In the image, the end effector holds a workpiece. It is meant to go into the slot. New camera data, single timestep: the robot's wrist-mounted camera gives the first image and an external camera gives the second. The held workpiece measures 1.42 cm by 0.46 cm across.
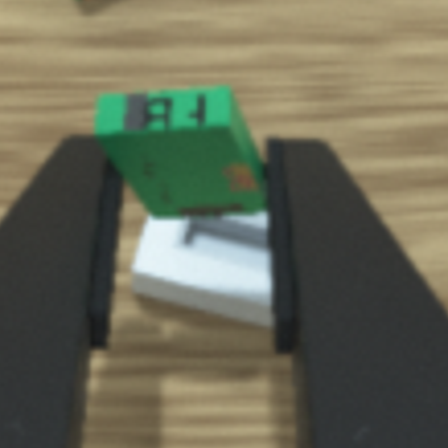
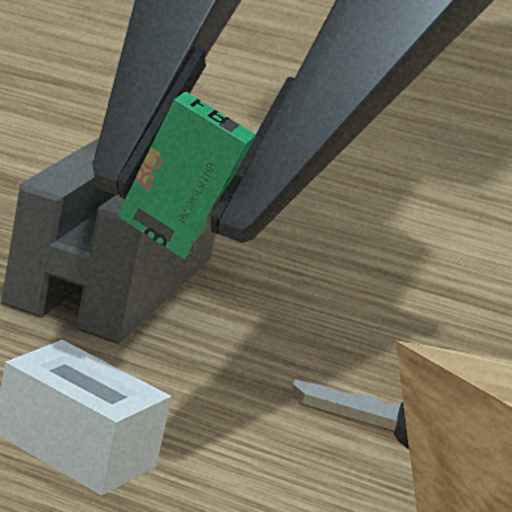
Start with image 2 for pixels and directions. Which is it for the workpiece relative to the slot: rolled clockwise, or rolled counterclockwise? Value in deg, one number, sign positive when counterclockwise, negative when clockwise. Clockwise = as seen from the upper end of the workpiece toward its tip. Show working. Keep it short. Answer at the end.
Across its tip, its midline runs from x=122, y=211 to x=189, y=254
Matched to the slot, that would run from x=127, y=209 to x=184, y=257
So it's rolled about 14° counterclockwise
So: 14
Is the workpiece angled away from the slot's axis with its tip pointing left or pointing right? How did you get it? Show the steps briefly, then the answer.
Tip at x=155, y=233
20 mm back along its center line: x=202, y=142
If it were straight, that would be at x=177, y=125
The difference has a component of 27.0 px right
At about 5.93 px/mm, that's 27.0 / 5.93 = 4.6 mm
Its upper end leans asin(4.6 / 20) = 13° that way, so its tip points left
So: Left
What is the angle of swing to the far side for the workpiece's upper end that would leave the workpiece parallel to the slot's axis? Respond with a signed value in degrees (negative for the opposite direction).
12
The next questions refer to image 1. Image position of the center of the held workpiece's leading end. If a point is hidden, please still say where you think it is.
x=212, y=200
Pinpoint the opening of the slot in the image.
x=239, y=238
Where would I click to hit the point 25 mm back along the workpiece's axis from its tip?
x=162, y=111
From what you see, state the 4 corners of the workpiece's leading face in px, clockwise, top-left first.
x=154, y=185, x=270, y=178, x=270, y=214, x=153, y=221
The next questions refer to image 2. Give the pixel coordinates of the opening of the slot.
x=87, y=378
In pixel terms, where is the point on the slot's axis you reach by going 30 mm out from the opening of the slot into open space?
x=116, y=230
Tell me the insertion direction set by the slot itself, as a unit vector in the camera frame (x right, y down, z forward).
[-0.14, 0.91, 0.39]
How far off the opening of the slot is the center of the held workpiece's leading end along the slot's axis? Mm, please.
30.6 mm
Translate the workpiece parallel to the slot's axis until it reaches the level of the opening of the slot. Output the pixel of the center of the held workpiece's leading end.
x=124, y=384
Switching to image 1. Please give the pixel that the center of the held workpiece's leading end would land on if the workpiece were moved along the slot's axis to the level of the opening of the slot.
x=195, y=256
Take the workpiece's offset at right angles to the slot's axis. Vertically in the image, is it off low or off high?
Low
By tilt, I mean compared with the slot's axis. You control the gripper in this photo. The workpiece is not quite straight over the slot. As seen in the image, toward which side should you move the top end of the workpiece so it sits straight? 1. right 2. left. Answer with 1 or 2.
1
